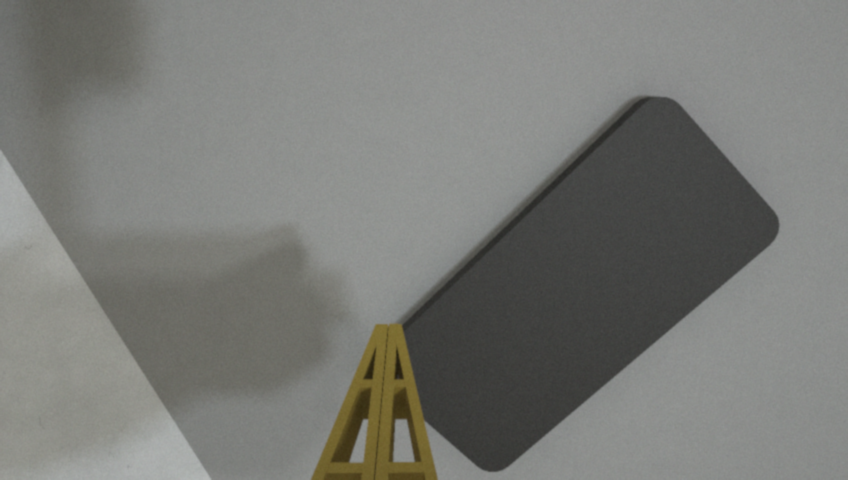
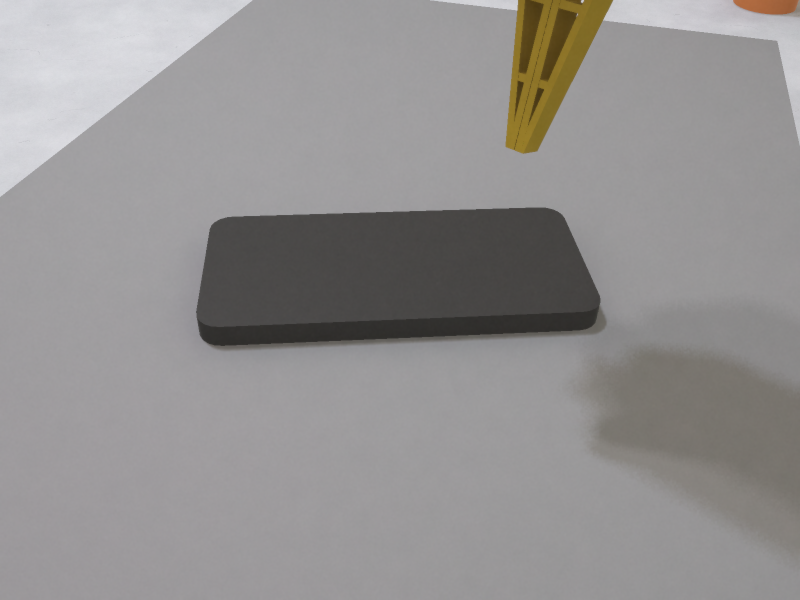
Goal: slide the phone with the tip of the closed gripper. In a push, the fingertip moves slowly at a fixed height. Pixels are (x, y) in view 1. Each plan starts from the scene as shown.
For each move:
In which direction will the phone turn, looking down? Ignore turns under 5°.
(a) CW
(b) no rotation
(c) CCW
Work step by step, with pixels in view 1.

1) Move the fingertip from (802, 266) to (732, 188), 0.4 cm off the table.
Center of mass: (567, 296)
Looking along the push, its line passes 7.8 cm right of the center of mass.
Pushing on the right turns it counterclockwise.
Answer: c

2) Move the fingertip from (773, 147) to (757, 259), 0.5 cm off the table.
Center of mass: (567, 296)
Looking along the push, its line passes 7.8 cm left of the center of mass.
Pushing on the left turns it clockwise.
Answer: a

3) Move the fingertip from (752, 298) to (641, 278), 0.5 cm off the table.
Center of mass: (567, 296)
Looking along the push, its line passes 1.3 cm right of the center of mass.
Pushing on the right turns it counterclockwise.
Answer: c

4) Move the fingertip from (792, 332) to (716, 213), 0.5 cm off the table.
Center of mass: (567, 296)
Looking along the push, its line passes 6.8 cm right of the center of mass.
Pushing on the right turns it counterclockwise.
Answer: c

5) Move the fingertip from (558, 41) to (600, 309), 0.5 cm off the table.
Center of mass: (567, 296)
Looking along the push, its line passes 1.3 cm left of the center of mass.
Pushing on the left turns it clockwise.
Answer: a
